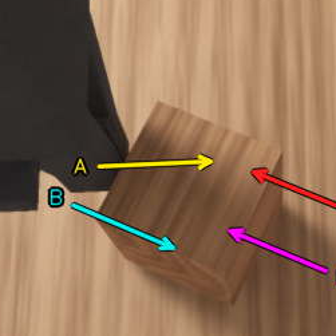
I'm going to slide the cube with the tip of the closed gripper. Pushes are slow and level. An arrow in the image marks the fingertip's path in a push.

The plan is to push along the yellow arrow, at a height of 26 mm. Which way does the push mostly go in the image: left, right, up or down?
right

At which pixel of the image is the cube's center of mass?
(197, 209)

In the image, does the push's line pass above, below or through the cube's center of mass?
Above it

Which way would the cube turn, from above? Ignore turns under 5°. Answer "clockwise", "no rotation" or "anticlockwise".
clockwise
